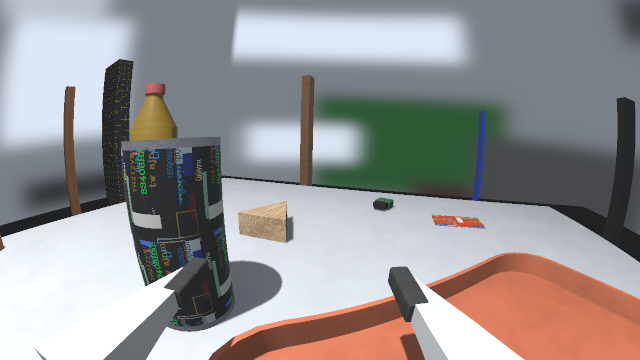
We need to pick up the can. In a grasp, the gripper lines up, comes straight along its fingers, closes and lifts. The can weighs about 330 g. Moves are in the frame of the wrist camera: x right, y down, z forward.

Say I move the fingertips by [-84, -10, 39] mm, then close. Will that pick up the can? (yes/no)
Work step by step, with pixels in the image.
Open fingertips: [135, 223] and [236, 234]
Their height above the table: 62 mm
Way in: clear.
The fingers overlap it by 34 mm from their tips.
Width at the pads: 65 mm
Once gripped, the pads press on it head-on.
Weight: about 330 g
Center of mass: [178, 230]
The pads can hold that.
Answer: yes
